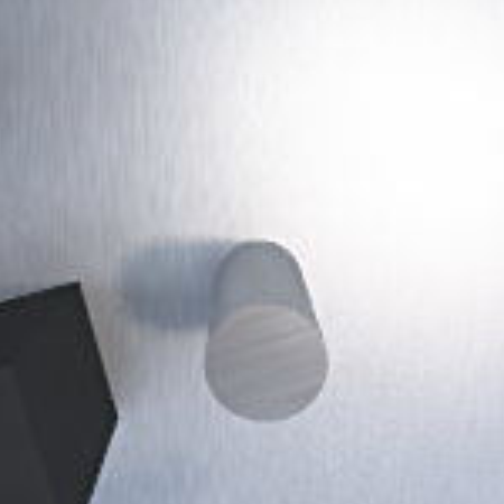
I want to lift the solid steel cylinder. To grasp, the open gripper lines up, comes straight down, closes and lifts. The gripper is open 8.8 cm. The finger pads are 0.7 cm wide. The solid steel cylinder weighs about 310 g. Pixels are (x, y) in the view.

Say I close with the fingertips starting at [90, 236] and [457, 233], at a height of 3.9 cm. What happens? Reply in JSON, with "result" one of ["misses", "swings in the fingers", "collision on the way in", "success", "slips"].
{"result": "misses"}
